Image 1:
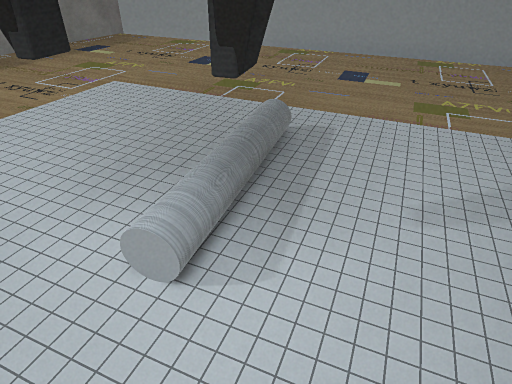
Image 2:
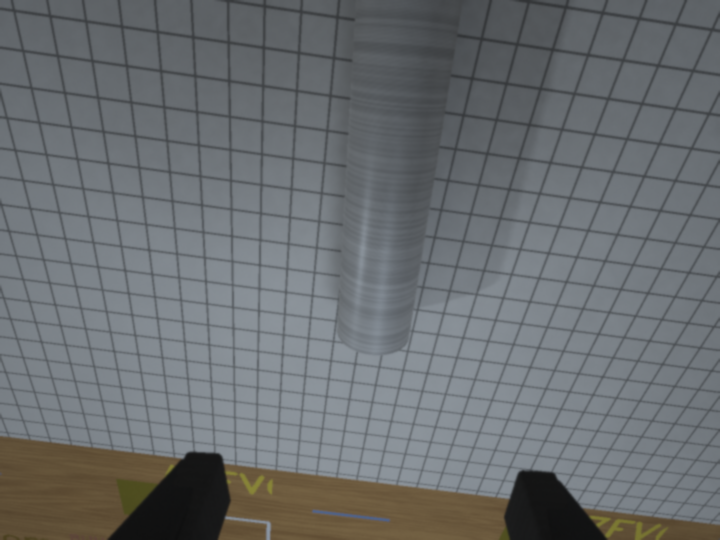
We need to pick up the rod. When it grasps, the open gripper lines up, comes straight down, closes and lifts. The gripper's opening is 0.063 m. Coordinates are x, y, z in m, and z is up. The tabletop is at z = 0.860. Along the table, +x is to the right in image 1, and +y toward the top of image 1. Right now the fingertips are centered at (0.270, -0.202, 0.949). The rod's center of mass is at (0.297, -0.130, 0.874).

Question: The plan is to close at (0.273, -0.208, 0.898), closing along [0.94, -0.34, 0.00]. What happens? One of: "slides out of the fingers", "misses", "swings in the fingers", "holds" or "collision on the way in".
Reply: misses
